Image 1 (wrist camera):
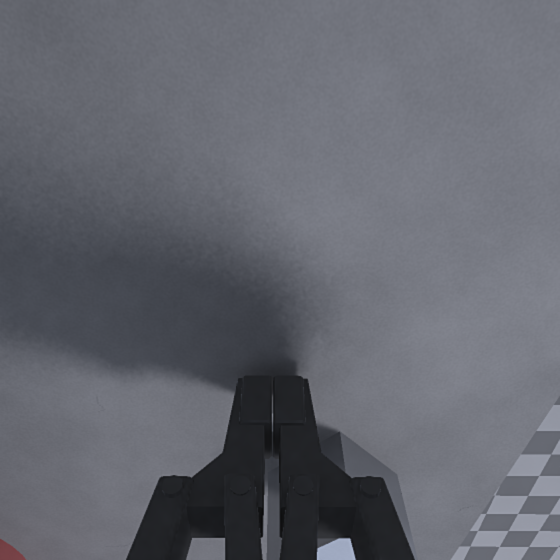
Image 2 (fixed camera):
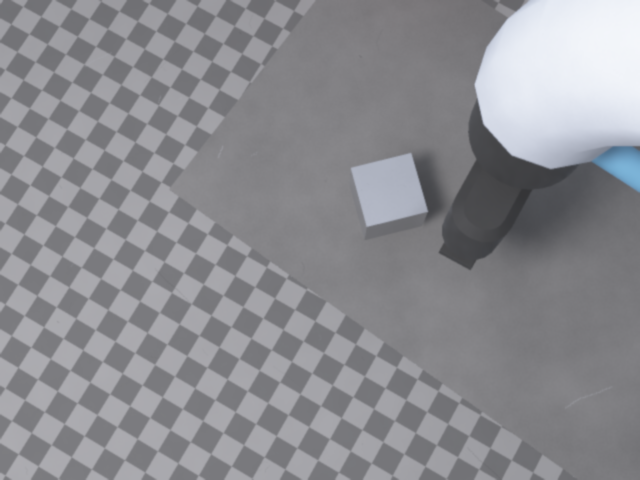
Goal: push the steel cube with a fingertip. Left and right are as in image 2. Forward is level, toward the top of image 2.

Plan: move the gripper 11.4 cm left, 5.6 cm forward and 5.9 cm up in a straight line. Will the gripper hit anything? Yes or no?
Yes
